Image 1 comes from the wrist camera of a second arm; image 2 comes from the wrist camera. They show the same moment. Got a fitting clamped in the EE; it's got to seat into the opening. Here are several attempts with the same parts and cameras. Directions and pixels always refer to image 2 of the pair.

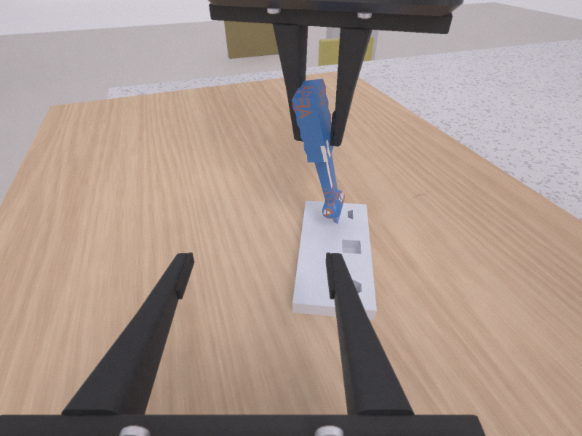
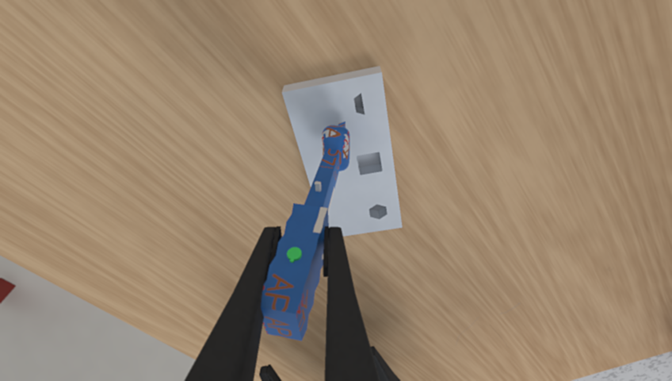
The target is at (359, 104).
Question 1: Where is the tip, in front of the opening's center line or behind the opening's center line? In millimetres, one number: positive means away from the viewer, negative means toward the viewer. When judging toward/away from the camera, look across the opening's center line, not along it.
+9
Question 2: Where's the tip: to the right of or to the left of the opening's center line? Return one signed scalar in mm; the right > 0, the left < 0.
-7
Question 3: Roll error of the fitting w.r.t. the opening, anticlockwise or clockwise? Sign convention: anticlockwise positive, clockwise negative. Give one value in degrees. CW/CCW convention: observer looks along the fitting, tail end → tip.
-12
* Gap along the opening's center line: 2 mm

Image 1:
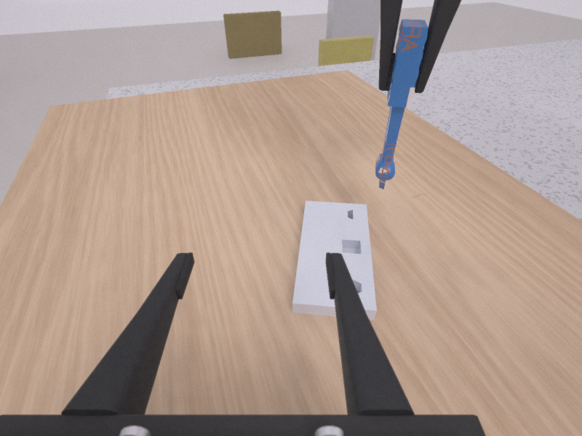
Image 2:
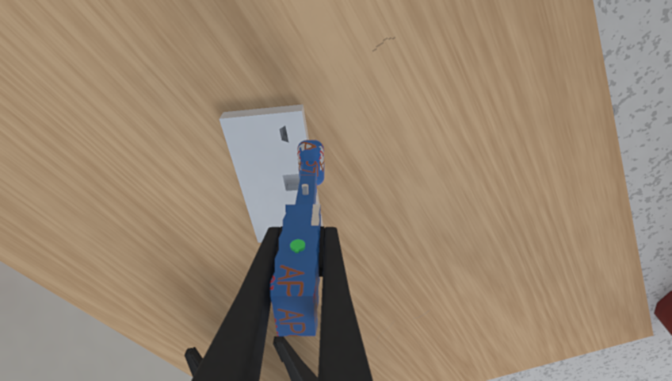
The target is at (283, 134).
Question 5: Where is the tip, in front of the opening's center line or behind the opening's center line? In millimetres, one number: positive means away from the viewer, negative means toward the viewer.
-8
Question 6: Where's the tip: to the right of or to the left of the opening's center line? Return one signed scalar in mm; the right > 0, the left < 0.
+14
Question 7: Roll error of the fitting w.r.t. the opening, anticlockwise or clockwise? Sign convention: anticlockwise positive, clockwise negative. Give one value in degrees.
-6
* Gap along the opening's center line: 21 mm
